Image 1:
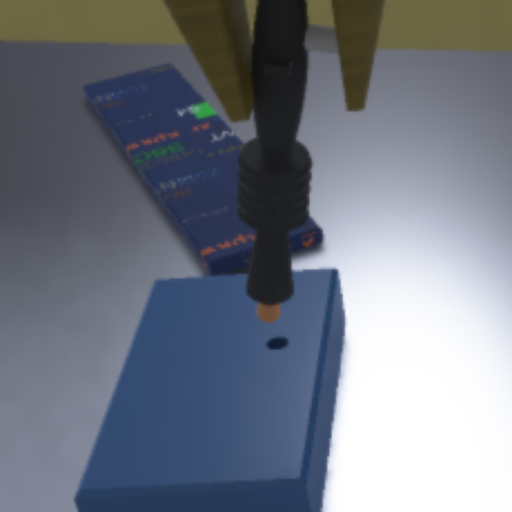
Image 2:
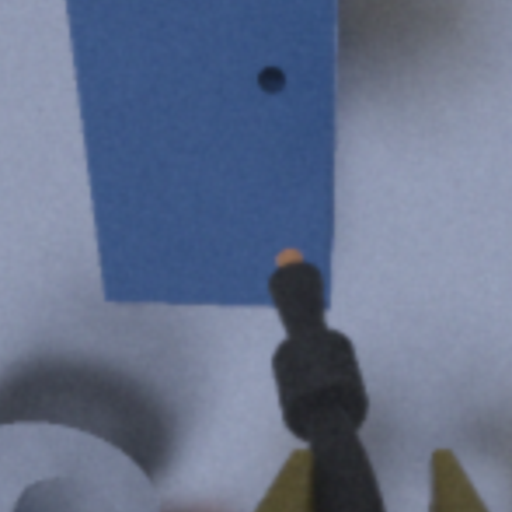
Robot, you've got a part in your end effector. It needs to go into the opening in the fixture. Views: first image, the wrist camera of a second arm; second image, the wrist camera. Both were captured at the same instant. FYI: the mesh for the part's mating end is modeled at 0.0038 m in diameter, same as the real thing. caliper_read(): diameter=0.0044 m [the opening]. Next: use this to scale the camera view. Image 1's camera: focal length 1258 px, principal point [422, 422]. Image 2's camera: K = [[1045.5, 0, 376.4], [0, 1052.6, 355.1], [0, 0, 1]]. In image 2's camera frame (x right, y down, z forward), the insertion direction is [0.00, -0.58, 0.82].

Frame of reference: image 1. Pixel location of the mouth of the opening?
[277, 343]
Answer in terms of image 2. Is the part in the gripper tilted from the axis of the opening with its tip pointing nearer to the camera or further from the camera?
nearer
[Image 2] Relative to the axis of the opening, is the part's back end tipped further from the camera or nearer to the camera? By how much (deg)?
6° further
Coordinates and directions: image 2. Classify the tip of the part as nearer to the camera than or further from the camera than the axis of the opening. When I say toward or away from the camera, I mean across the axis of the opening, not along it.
further
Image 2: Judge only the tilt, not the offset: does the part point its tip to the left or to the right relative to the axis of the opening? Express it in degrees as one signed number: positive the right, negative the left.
-13
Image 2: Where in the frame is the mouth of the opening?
[271, 80]
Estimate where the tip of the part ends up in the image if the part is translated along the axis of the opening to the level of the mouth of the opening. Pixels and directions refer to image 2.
[297, 199]
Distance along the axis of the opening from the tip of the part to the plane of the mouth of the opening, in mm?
19.1 mm
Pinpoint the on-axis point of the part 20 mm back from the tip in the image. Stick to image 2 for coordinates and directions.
[311, 348]
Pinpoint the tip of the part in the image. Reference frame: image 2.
[289, 258]
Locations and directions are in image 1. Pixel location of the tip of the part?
[268, 315]
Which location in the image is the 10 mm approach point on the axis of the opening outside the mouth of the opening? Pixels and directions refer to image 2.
[266, 105]
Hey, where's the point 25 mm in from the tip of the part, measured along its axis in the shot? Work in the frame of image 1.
[273, 195]
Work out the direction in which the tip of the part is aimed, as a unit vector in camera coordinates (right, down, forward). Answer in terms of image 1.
[-0.12, 0.69, 0.71]
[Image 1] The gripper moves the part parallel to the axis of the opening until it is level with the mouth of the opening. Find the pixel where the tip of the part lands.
[286, 404]
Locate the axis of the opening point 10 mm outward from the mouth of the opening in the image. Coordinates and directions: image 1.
[269, 299]
